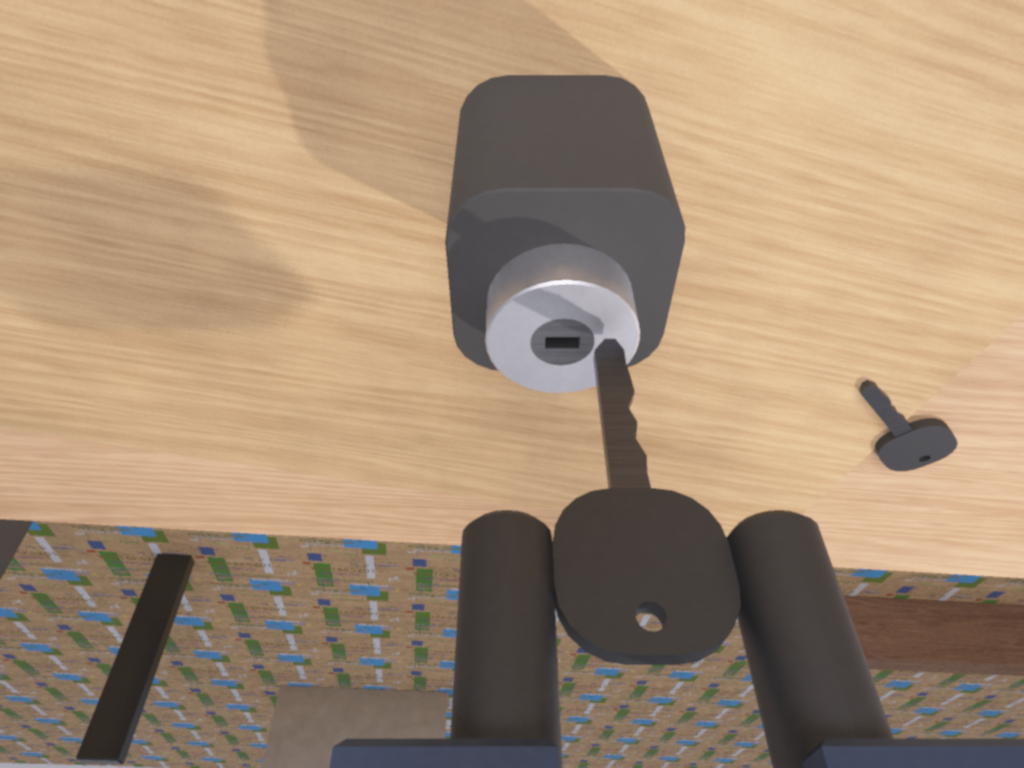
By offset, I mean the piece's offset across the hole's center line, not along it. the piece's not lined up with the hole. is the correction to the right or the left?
to the left
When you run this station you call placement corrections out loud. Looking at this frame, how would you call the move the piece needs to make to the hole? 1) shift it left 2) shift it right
1
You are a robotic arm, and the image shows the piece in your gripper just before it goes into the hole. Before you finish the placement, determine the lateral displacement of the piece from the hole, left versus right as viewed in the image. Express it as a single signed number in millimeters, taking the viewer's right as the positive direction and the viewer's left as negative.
+8.7 mm
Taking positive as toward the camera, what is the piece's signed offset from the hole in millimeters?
+0.8 mm
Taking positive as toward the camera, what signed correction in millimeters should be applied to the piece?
-0.8 mm
